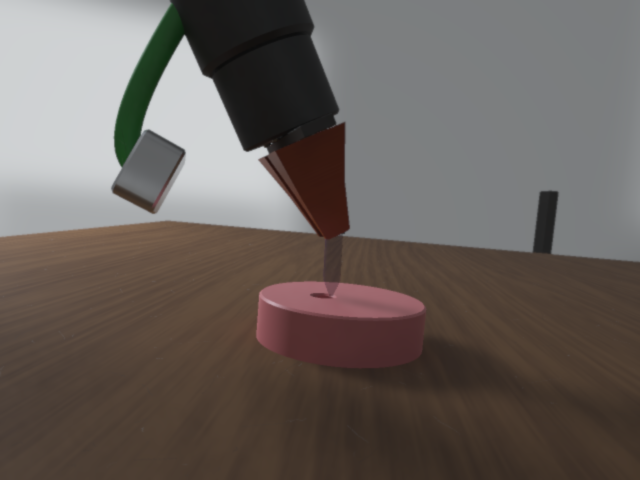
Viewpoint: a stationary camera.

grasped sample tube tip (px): (331, 295)
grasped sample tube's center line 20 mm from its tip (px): (332, 263)
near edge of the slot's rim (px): (322, 298)
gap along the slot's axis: 1 mm
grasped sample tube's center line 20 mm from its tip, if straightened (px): (333, 263)
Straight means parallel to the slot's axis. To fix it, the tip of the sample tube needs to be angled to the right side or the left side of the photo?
It needs to be angled to the left side.
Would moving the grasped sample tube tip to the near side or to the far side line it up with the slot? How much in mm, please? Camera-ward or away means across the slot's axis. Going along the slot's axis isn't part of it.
Hard to tell from this view: somewhere between 4 mm to the near side and 9 mm to the far side. I'd look again from closer, or from another side.
